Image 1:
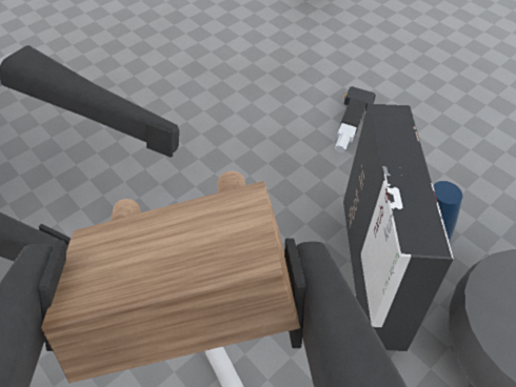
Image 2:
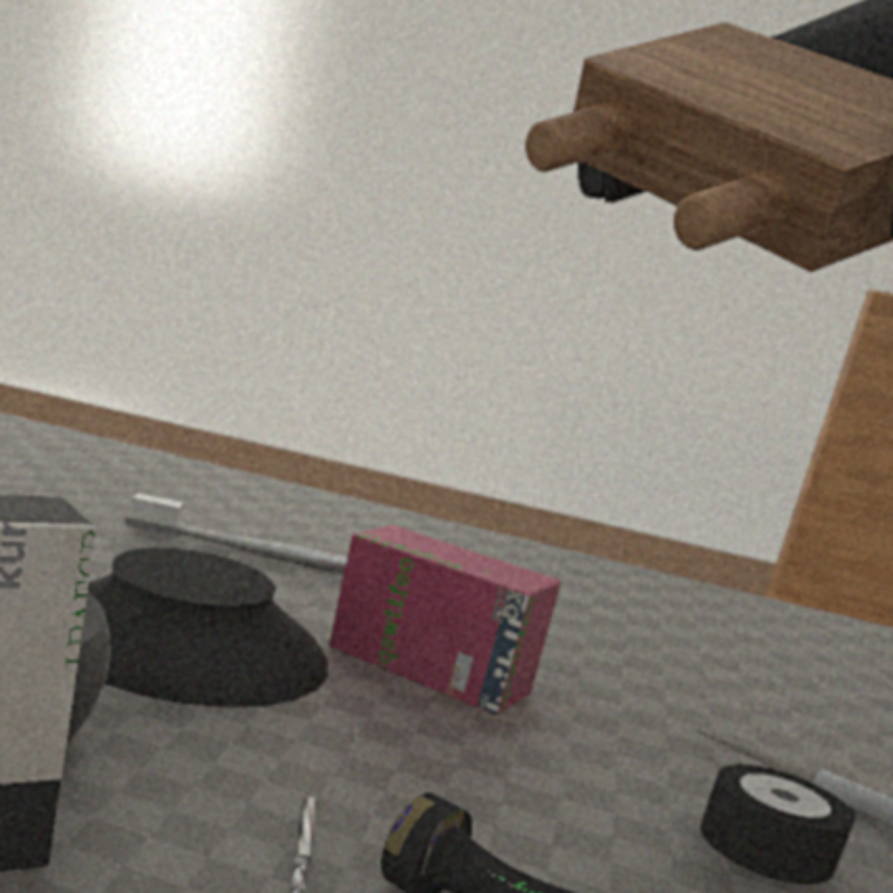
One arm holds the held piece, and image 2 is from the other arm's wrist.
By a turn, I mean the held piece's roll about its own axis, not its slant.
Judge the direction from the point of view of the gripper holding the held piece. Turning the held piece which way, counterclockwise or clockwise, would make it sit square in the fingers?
clockwise
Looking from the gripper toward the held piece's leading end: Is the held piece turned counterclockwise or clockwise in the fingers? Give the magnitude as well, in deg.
counterclockwise, 16 degrees
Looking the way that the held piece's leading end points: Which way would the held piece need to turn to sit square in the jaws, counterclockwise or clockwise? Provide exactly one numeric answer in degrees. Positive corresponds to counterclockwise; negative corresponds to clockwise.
-16
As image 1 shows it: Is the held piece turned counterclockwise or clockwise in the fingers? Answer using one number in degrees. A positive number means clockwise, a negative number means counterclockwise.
-16
